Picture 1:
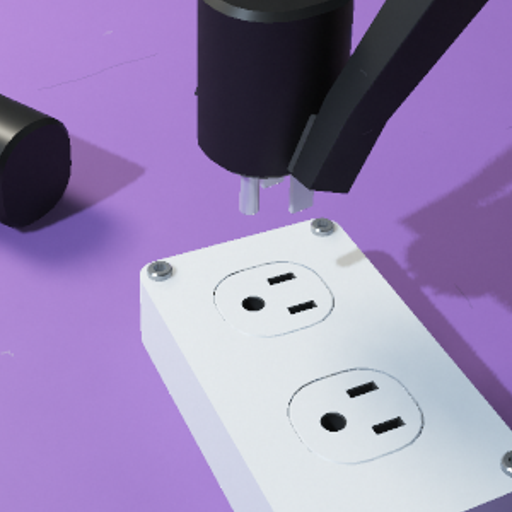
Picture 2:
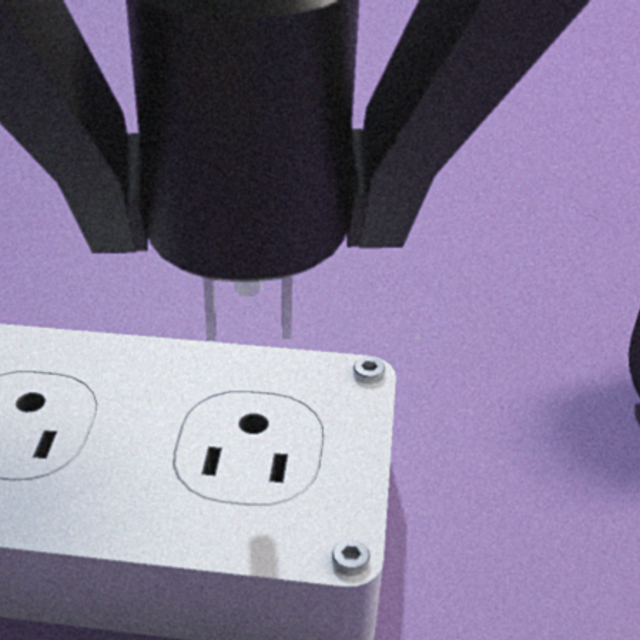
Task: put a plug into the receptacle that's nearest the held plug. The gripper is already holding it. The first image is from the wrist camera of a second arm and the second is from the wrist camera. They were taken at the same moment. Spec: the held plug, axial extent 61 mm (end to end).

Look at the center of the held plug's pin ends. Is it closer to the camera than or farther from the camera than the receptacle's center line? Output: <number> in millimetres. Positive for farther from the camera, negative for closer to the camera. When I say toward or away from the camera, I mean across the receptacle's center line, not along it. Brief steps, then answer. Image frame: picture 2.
Picture 2: tip at [248, 311], receptacle at [249, 445]
Picture 1: tip at [269, 203], receptacle at [274, 297]
Let g be the gap along the axis, d the offset away from picture 2's camera, and s the offset to the right in picture 2
s ≈ 0.4 mm
In picture 2 it looks 23.1 mm out along the axis: 0.7 g + 0.72 d = 23.1
In picture 1 it looks 23.0 mm out along the axis: 0.77 g - 0.37 d + 0.52 s = 23.0
Solving: g = 30.7 mm, d = 2.3 mm
Answer: +2.3
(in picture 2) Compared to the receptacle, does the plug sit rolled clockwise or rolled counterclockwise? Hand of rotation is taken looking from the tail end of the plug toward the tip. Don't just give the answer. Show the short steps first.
Across its tip, its midline runs from [207, 311] to [289, 310]
Matched to the receptacle, that would run from [208, 307] to [289, 314]
So it's rolled about 9° counterclockwise
Answer: Counterclockwise
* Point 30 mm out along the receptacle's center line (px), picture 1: [277, 204]
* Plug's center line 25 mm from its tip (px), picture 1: [272, 117]
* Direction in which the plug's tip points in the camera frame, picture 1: [-0.06, 0.88, 0.48]
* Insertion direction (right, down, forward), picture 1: [-0.06, 0.88, 0.48]
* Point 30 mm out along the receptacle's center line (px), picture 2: [246, 322]
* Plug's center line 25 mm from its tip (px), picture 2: [246, 185]
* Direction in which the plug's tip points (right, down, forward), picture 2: [0.02, 0.74, 0.67]
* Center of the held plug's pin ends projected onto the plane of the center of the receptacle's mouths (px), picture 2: [250, 436]
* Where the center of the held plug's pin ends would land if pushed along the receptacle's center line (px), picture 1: [266, 300]
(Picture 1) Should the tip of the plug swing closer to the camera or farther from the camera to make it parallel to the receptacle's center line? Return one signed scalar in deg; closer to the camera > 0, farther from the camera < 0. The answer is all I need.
0
